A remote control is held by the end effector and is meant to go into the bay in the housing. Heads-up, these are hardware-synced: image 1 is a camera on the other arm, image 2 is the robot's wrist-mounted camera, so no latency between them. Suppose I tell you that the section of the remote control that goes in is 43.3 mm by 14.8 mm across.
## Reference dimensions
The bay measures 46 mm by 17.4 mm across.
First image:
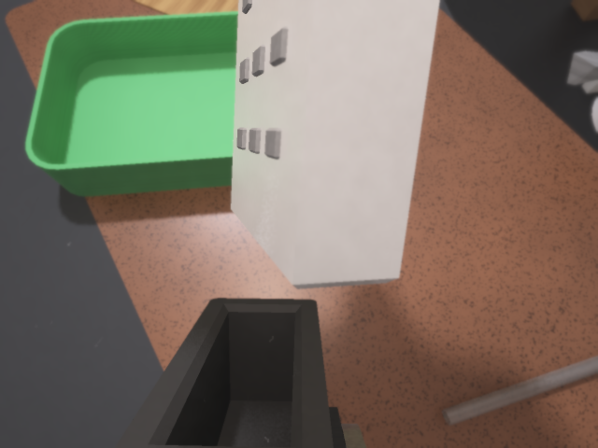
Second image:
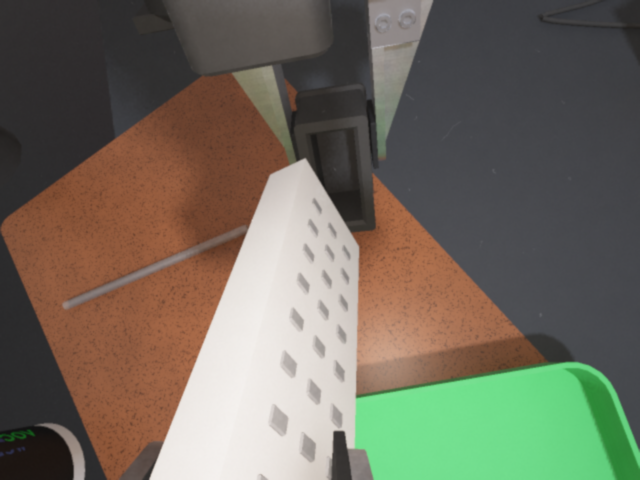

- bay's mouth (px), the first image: (249, 351)
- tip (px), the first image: (292, 240)
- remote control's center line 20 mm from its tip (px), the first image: (300, 125)
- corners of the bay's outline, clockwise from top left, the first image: (228, 306), (295, 307), (290, 438), (163, 436)
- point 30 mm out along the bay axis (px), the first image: (248, 201)
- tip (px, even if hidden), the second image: (317, 211)
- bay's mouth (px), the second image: (338, 182)
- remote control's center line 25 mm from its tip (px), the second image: (309, 252)
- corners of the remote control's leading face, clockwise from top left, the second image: (275, 174), (304, 160), (355, 244), (327, 253)
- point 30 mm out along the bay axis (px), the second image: (340, 226)
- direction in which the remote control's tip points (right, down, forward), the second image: [0.10, -0.61, 0.79]
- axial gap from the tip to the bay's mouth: 23 mm
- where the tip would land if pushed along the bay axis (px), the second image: (318, 178)
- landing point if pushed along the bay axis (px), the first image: (291, 361)

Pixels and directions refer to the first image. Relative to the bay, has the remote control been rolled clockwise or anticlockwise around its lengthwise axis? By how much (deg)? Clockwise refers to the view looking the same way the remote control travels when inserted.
anticlockwise, 20.1°

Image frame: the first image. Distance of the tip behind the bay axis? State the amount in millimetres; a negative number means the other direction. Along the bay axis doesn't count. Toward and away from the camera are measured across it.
-4

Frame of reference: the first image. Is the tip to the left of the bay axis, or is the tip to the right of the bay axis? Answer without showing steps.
right

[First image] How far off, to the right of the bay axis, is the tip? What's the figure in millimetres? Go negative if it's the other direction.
8

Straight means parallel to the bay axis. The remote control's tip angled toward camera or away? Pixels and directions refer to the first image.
away

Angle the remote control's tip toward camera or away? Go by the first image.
toward

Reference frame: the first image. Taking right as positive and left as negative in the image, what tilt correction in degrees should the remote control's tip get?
3.6°
